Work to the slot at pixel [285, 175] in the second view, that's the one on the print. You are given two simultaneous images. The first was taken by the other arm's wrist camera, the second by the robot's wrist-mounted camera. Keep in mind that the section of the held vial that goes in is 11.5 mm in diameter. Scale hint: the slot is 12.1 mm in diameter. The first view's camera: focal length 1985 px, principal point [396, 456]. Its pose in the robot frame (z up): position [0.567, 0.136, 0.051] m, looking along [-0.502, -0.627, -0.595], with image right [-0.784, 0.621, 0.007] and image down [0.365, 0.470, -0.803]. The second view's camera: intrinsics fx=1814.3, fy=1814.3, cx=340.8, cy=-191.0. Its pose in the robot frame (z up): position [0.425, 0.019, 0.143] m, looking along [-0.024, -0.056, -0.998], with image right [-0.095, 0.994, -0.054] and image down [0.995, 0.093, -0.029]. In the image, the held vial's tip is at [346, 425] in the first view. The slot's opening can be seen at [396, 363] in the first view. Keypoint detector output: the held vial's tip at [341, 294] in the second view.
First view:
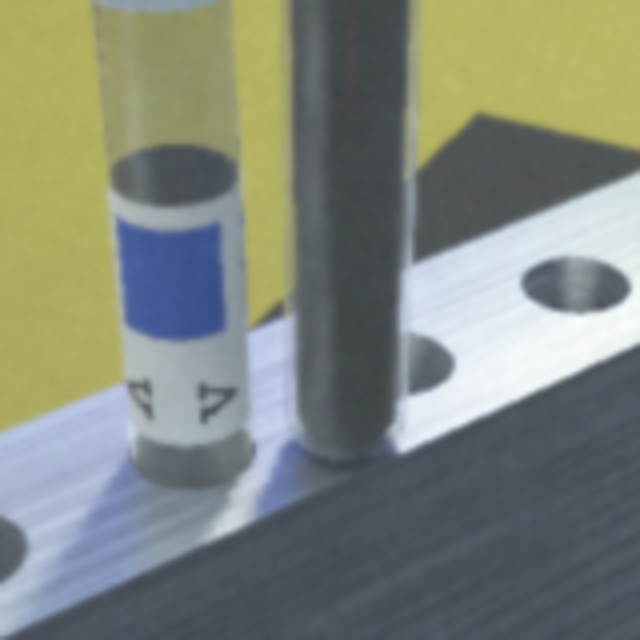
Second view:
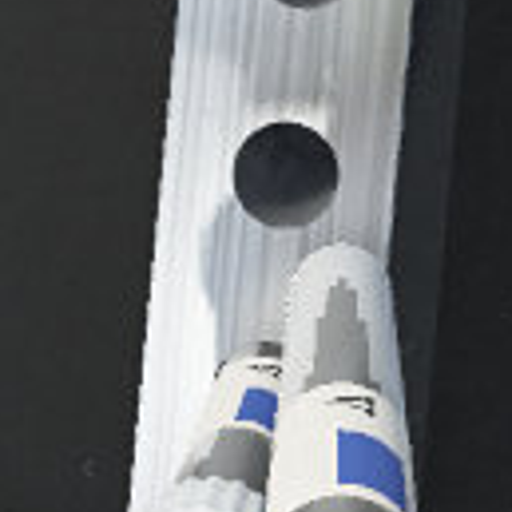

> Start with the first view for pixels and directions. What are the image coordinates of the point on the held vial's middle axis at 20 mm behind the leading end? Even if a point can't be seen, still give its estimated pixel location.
[348, 251]
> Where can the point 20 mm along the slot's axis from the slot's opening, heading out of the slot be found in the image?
[397, 189]
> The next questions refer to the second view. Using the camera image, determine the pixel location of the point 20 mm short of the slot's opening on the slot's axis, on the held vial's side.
[268, 209]
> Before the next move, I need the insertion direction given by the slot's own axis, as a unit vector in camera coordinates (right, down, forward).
[0.05, 0.03, 1.00]
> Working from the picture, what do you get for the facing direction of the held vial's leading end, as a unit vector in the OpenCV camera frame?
[0.00, 0.00, 1.00]
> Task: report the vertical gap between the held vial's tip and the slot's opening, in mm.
1.9
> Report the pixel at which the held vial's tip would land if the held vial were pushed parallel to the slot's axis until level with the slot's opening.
[342, 290]
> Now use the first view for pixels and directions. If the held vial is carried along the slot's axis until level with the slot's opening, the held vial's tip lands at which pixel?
[346, 440]
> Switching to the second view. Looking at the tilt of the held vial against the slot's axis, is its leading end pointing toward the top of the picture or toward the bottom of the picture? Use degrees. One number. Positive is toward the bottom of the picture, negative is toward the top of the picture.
-2
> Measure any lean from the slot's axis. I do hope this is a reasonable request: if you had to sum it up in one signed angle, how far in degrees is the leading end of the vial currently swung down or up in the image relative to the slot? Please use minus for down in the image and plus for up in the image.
+2°
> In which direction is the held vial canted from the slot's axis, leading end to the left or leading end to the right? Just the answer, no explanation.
left
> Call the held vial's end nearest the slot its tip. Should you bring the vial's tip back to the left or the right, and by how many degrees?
The right, 3°
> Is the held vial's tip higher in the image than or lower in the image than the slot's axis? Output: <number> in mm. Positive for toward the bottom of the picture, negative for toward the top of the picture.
12.8
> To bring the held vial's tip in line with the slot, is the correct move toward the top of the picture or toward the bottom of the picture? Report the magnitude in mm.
12.8 mm up
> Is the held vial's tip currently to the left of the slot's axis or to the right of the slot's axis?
right
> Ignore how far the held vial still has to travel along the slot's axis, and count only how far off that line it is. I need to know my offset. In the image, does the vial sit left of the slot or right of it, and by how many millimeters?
Right of it, 6.4 mm
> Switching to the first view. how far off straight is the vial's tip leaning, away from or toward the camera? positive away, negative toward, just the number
+3°
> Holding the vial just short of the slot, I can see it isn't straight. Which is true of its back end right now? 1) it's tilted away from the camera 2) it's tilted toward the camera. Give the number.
2
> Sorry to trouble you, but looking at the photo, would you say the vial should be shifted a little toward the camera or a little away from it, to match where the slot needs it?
away
